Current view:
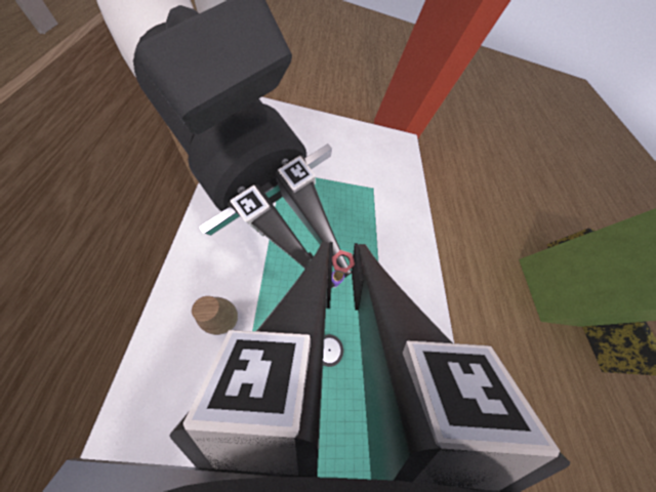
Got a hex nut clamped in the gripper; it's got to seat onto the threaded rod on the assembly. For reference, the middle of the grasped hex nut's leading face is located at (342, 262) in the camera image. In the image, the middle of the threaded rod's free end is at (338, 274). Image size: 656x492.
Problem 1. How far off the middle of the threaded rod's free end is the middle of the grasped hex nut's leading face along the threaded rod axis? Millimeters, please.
Can't tell exactly when looking along the axis: about 7 to 21 mm. A side view would settle it.

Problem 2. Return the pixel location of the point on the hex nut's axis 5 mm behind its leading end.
(343, 261)

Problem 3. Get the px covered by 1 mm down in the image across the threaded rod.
1.8

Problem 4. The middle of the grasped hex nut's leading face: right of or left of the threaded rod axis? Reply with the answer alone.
right

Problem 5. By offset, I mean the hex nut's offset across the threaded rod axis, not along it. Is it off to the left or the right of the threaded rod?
right

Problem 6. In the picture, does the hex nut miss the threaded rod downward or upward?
It misses upward in the picture.

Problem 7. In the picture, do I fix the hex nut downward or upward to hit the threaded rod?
Fix it downward in the picture.

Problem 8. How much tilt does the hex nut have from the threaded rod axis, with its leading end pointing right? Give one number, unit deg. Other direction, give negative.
0

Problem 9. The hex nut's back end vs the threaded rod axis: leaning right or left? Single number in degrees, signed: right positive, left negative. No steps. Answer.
0

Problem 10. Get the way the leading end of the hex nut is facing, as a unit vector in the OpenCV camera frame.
[0.01, 0.23, 0.97]

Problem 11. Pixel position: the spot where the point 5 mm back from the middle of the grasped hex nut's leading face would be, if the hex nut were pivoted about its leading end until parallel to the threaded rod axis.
(343, 261)
